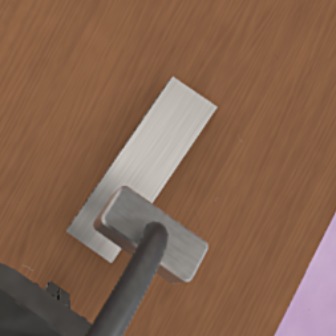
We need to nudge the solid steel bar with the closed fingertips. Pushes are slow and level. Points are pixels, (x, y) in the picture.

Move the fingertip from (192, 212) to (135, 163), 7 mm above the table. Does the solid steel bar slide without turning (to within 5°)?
Yes
